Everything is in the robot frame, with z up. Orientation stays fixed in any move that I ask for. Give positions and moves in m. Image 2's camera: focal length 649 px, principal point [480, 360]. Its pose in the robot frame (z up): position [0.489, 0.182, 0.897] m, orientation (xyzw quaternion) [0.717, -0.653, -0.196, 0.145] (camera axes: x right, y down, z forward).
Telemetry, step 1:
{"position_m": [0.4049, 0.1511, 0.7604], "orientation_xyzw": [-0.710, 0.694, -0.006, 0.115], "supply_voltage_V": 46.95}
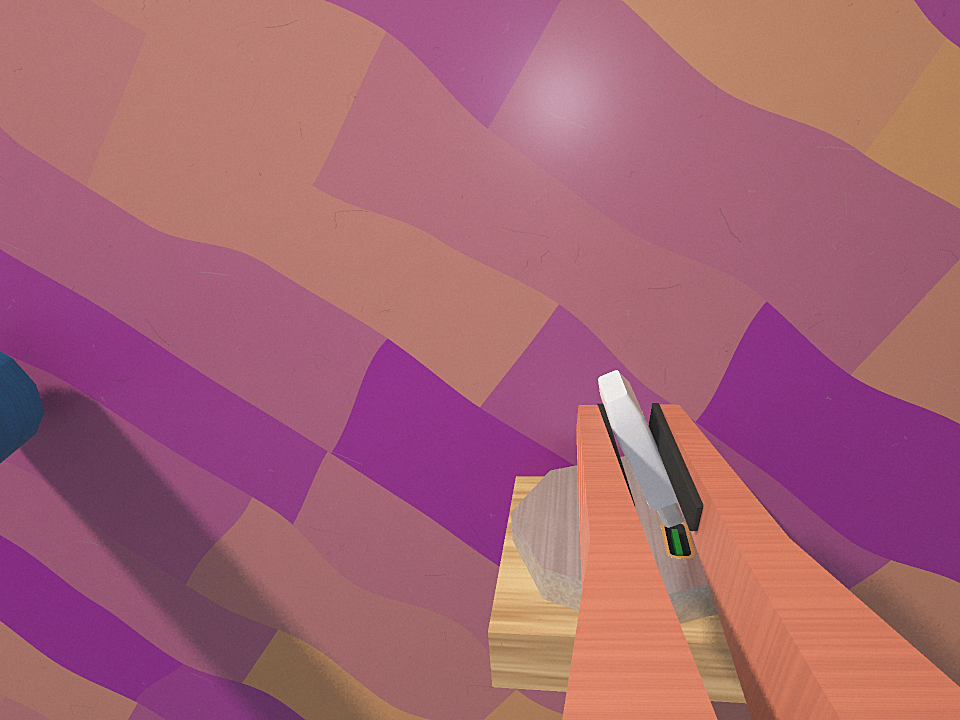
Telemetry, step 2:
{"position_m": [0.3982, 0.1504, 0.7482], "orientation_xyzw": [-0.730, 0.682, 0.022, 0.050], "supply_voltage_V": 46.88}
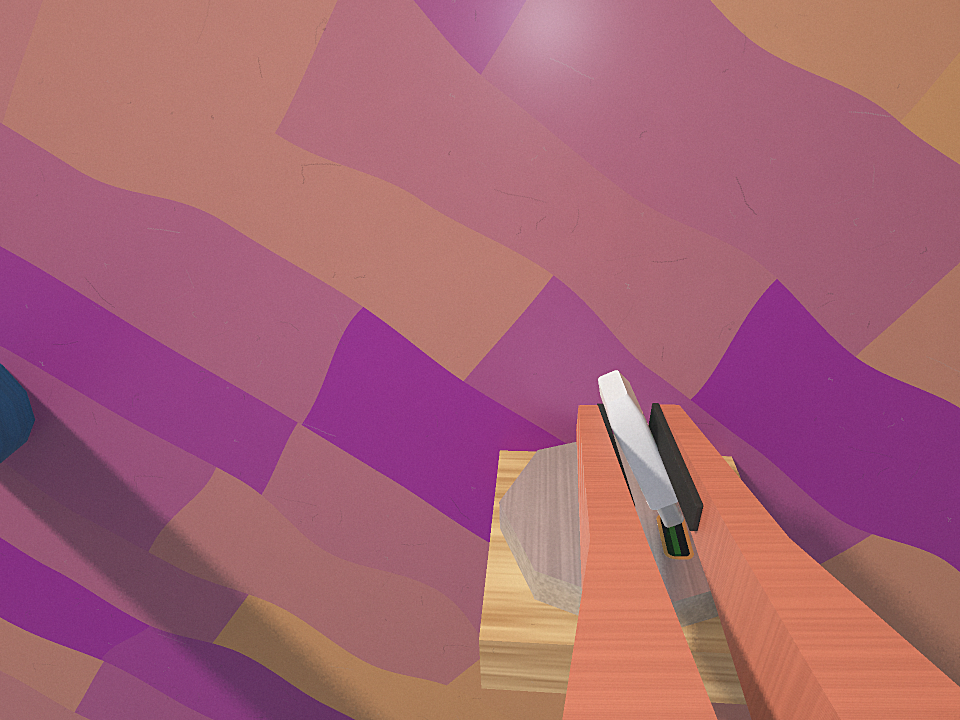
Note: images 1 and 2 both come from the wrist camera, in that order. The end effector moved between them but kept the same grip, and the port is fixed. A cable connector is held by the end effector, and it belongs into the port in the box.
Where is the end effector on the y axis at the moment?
0.1504 m
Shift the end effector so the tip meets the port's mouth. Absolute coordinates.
[0.3920, 0.1481, 0.7530]
